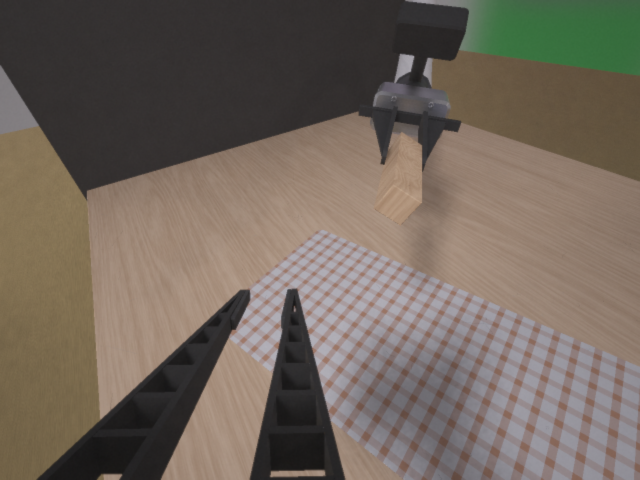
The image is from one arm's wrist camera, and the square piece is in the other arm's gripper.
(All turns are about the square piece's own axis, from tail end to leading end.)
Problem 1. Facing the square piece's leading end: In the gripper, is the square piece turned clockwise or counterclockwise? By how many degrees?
clockwise, 23°

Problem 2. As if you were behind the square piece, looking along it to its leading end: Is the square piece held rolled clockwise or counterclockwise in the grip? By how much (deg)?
counterclockwise, 23°

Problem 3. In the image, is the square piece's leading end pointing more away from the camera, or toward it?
toward
